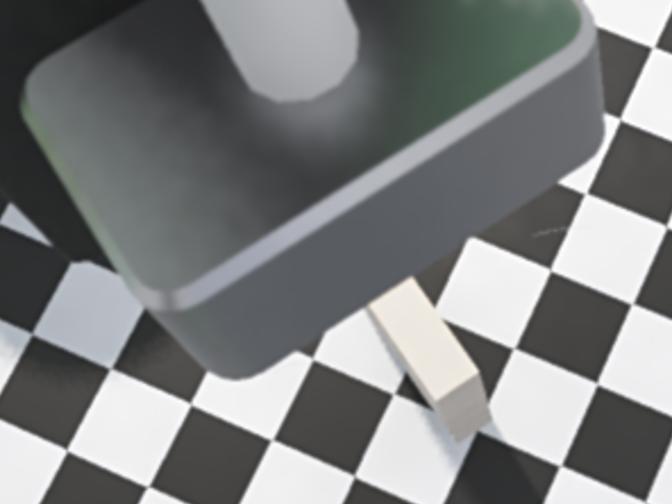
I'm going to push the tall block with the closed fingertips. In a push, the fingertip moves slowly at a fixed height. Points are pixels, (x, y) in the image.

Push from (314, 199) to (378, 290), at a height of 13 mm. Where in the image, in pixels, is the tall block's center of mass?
(414, 335)

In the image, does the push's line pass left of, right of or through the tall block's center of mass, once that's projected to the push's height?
Through it

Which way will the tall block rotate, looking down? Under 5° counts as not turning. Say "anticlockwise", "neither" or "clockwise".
neither
